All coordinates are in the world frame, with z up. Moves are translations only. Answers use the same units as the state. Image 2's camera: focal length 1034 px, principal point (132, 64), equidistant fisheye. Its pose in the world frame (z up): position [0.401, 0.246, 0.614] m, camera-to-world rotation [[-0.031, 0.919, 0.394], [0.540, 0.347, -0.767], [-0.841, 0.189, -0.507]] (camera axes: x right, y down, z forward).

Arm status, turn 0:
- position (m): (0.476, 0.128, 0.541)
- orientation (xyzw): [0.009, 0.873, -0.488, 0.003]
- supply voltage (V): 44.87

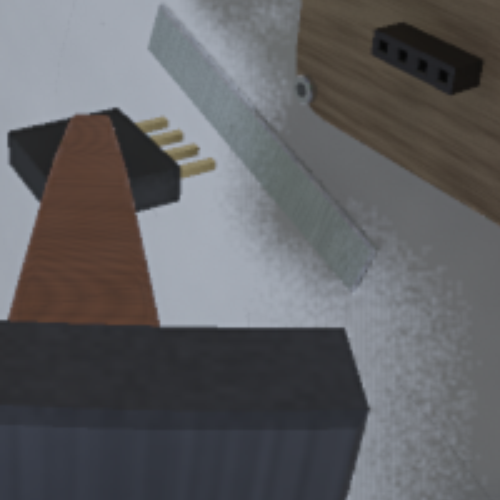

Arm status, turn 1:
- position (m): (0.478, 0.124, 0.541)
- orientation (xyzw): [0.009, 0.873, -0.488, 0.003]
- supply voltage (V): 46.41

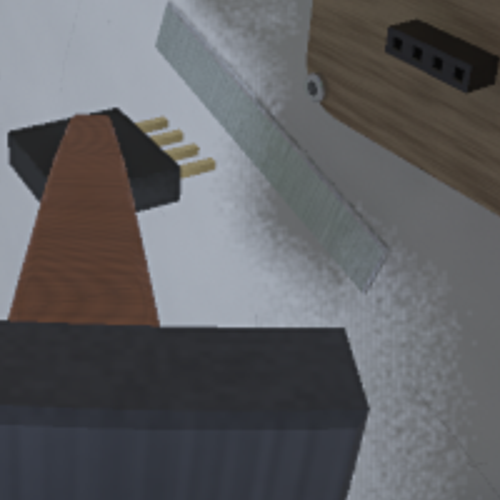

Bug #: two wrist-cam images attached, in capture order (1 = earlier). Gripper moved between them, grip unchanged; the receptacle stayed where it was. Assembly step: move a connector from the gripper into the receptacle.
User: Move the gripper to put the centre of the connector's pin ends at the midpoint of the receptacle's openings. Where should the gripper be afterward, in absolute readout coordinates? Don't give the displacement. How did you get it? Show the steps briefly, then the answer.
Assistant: Now at (0.478, 0.124, 0.541)
Move by (-0.007, 0.007, -0.048)
x: 0.478 - 0.007 = 0.471
y: 0.124 + 0.007 = 0.131
z: 0.541 - 0.048 = 0.493
Answer: (0.471, 0.131, 0.493)
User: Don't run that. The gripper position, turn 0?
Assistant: (0.476, 0.128, 0.541)
